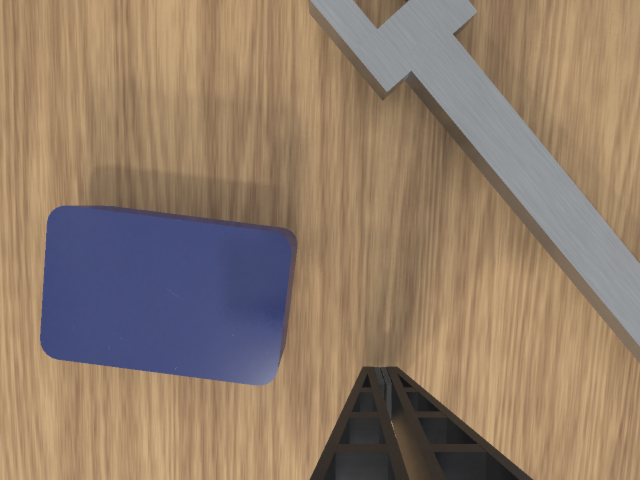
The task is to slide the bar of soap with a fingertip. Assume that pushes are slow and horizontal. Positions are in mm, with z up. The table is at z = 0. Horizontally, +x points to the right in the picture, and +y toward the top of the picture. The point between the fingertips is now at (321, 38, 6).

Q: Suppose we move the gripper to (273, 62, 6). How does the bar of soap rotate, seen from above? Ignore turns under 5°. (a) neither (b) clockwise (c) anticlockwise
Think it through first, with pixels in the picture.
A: The push goes from (379, 383) to (261, 323).
In the picture, it goes mostly left.
The center of mass is at (177, 289). Projected to the push's height, it's at (184, 285).
The push's line passes through the center of mass.
Pushing left, through the center of mass, slides it with almost no turn.
Answer: a
